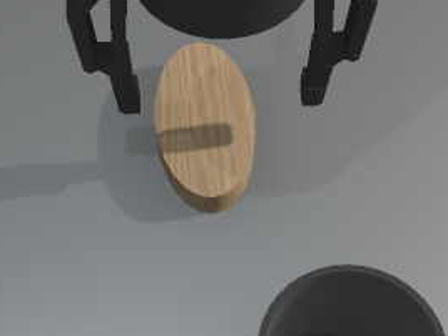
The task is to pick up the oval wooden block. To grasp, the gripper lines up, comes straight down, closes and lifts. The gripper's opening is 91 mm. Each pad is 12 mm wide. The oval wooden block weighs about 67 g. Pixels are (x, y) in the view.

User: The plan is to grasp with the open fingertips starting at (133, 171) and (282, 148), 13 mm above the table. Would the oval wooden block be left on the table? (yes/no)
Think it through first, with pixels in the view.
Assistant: Way in: clear.
The fingers overlap it by 9 mm from their tips.
Width at the pads: 55 mm
Once gripped, the pads press on it about 15° from head-on.
Weight: about 67 g
Center of mass: (204, 125), 25 mm horizontally from the middle of where it's gripped
The pads can hold that.
Answer: no
